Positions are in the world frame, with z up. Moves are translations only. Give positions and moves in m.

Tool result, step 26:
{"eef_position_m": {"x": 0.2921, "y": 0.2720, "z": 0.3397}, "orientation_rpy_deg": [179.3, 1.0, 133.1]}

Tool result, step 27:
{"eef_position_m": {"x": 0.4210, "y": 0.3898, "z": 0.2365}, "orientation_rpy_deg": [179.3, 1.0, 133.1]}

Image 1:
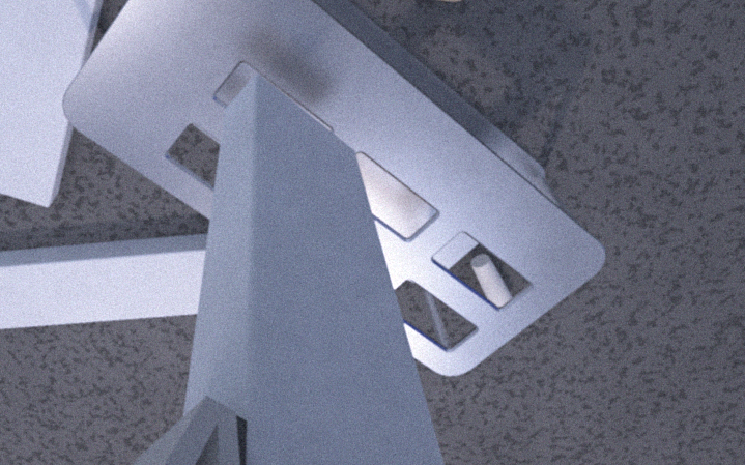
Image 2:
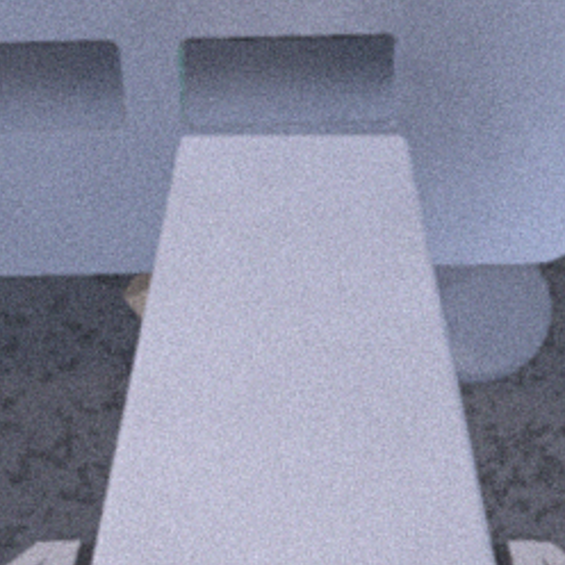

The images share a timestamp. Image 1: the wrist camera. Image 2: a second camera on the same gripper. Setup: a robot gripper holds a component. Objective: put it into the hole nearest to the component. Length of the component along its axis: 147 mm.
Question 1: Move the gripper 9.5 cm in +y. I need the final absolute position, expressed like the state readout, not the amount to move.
{"x": 0.4210, "y": 0.4848, "z": 0.2365}
